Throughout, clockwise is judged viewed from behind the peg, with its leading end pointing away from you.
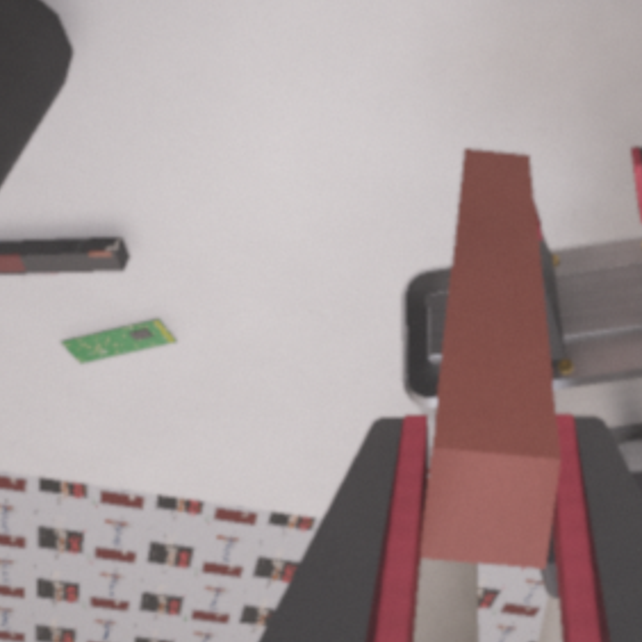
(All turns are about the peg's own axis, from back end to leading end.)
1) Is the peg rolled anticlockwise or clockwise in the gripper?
clockwise

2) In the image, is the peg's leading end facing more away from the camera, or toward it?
away

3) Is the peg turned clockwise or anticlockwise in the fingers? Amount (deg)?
6 deg clockwise
